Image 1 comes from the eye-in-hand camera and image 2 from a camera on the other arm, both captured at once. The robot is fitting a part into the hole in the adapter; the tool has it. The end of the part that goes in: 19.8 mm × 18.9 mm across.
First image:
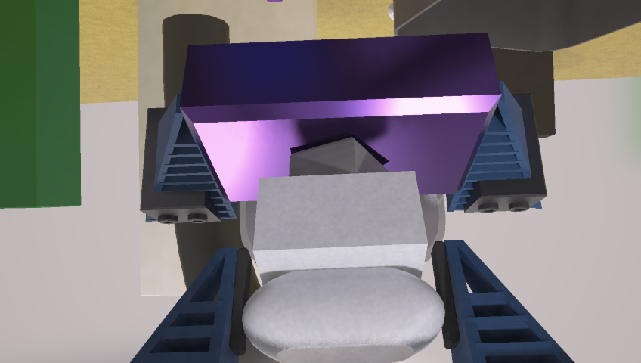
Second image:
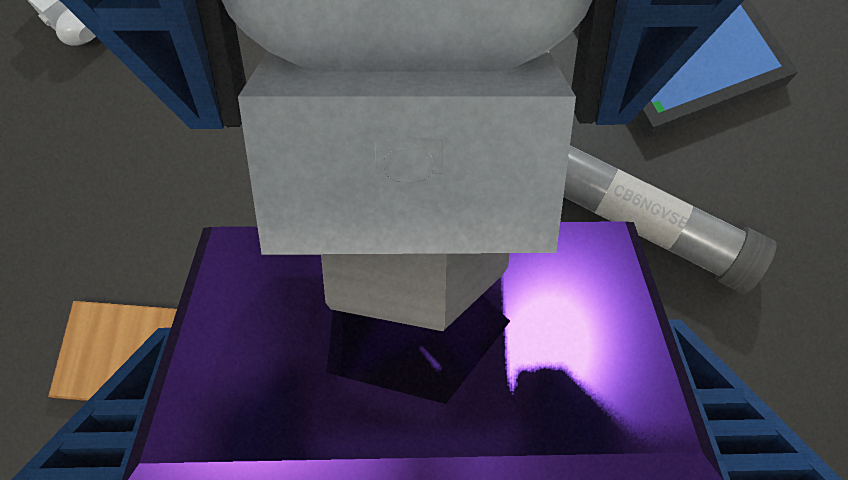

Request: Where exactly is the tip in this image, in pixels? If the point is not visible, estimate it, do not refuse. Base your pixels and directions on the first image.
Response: (336, 172)

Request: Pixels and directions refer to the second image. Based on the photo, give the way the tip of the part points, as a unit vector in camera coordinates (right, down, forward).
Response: [-0.01, 0.85, 0.53]

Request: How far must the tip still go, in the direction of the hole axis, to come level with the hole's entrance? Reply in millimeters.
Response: 4.0 mm

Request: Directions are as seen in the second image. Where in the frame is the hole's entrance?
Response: (411, 322)

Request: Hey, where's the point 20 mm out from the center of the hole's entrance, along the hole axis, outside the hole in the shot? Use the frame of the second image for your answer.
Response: (407, 178)

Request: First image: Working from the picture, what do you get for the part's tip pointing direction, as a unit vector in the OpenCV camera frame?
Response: [-0.02, -0.76, 0.65]

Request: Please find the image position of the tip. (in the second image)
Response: (411, 275)

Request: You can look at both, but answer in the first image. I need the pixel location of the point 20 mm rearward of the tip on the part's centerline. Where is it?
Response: (340, 262)

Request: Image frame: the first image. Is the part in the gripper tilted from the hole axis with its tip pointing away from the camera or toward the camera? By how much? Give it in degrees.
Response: 12° away

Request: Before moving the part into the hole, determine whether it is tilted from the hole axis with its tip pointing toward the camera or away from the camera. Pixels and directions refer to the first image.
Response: Away

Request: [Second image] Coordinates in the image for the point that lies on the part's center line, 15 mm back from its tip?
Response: (409, 146)

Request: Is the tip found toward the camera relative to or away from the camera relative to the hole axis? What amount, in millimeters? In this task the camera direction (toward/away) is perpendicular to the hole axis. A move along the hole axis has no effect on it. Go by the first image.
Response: 3.2 mm toward

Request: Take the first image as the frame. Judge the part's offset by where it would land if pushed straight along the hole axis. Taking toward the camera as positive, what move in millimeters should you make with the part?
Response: -3.2 mm

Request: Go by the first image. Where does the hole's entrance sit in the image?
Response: (336, 163)

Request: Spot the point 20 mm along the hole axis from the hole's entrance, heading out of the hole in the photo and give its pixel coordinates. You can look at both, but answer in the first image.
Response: (339, 257)

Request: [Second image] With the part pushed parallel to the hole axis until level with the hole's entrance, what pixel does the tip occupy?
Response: (411, 299)

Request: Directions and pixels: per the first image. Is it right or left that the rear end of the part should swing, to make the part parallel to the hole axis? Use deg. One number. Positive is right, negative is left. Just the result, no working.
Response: -1

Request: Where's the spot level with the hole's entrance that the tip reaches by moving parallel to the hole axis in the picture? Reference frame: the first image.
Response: (335, 154)

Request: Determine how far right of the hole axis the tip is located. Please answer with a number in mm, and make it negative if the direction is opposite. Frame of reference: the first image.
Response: 0.0

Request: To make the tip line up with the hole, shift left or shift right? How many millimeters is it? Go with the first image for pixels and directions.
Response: 0.0 mm
